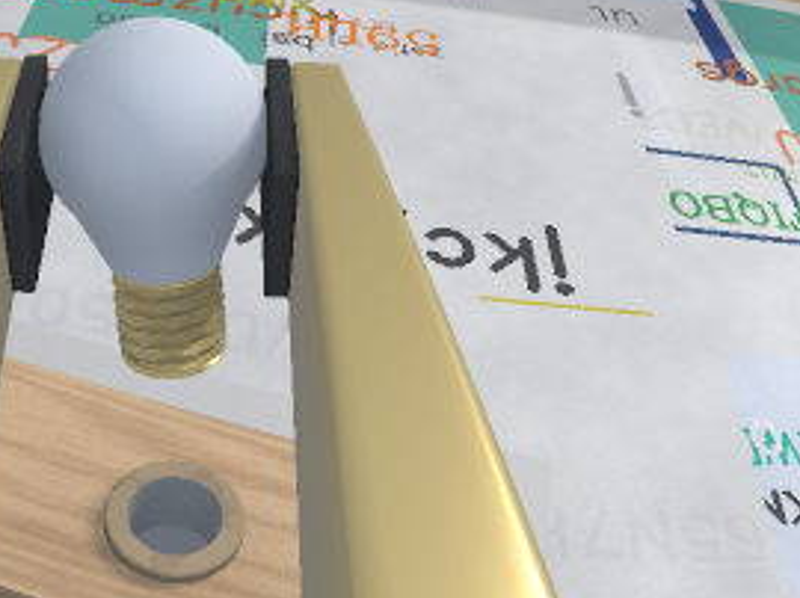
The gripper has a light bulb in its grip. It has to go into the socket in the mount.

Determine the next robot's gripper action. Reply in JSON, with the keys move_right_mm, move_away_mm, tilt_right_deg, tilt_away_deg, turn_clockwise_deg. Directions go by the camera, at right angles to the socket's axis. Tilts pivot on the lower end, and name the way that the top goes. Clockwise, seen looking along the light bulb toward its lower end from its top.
{"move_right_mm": 1.9, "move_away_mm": -0.9, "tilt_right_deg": 9, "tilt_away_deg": -13, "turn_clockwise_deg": 0}

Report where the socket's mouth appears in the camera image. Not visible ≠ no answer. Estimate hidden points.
[175, 515]

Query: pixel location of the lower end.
[174, 350]

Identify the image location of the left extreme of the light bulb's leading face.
[122, 352]

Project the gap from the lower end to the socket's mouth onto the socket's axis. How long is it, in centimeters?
3.10 cm

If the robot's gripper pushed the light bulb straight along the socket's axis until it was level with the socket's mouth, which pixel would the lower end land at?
[161, 508]

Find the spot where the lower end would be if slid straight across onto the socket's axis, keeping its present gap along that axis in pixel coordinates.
[190, 358]
